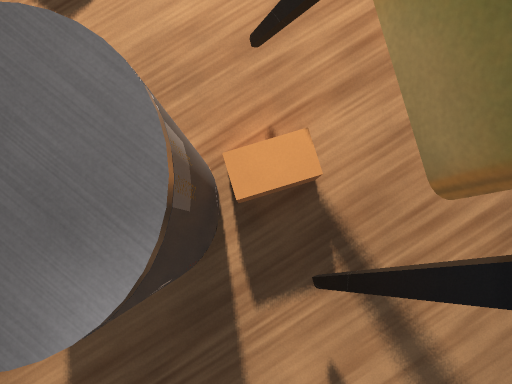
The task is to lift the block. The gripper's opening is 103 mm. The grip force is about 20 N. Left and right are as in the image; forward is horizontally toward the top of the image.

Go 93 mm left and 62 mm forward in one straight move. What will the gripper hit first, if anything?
The can
